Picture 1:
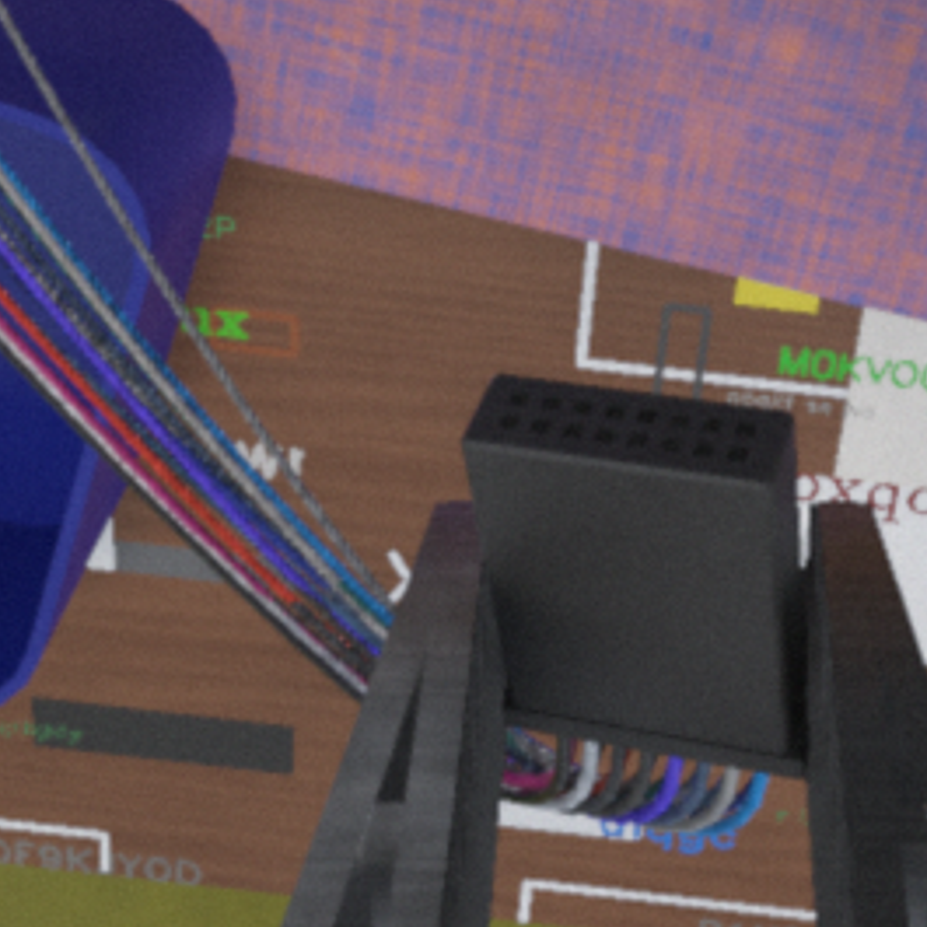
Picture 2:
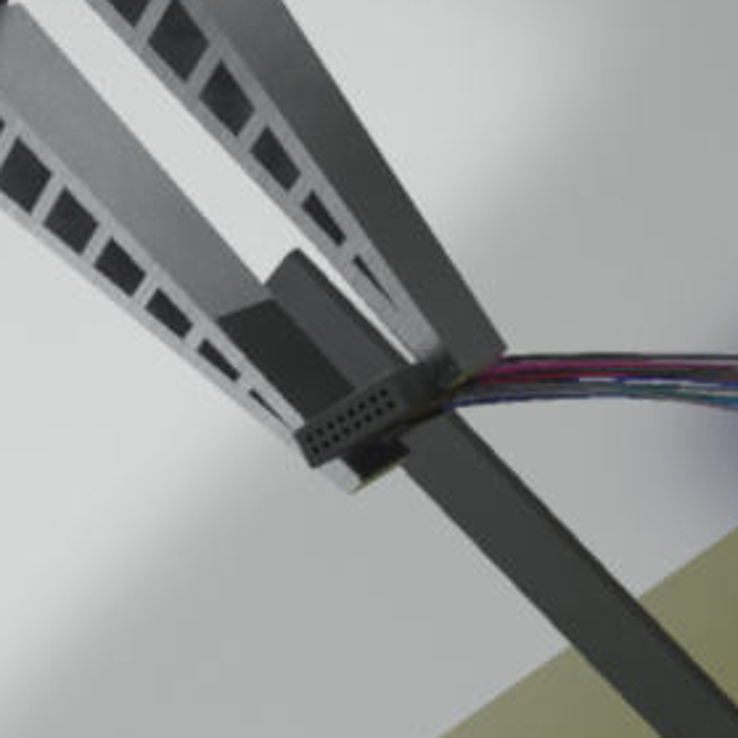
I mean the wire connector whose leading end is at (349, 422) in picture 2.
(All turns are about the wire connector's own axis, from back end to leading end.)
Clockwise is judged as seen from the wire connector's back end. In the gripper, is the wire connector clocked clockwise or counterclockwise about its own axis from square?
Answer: Counterclockwise

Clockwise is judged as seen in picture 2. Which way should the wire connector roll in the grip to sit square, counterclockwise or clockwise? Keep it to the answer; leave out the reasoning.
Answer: Counterclockwise

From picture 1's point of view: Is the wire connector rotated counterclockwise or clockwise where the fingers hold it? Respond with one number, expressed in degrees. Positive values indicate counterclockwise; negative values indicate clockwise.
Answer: -15

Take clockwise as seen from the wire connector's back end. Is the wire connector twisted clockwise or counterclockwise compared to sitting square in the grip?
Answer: Counterclockwise
